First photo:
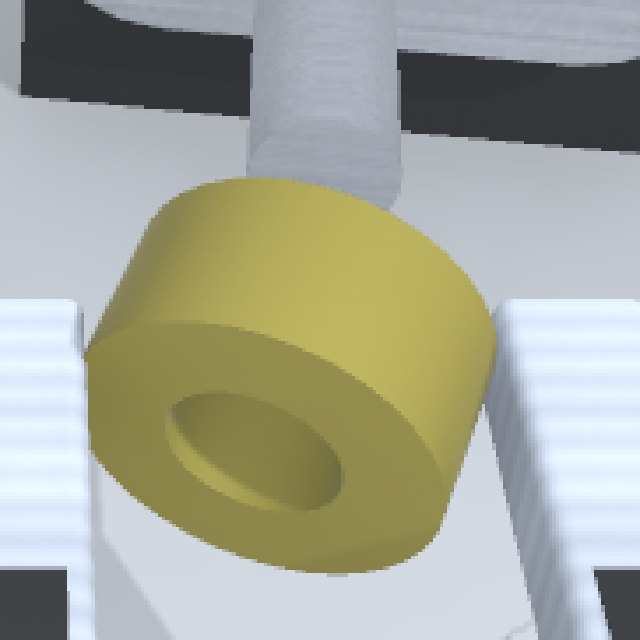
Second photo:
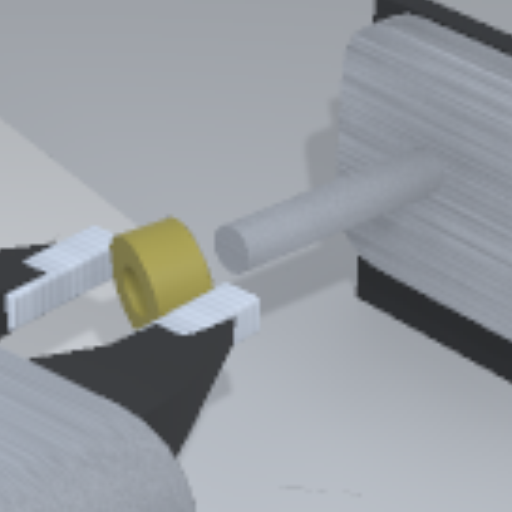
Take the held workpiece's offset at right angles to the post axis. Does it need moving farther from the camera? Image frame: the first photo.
No.
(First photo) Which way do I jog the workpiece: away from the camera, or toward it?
toward
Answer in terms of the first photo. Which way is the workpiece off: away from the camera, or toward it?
away
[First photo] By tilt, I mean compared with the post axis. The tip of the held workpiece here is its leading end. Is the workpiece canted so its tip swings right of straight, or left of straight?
Right
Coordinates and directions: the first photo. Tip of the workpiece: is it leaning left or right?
Right.
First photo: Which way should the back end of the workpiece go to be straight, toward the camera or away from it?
Toward the camera, by 7°.
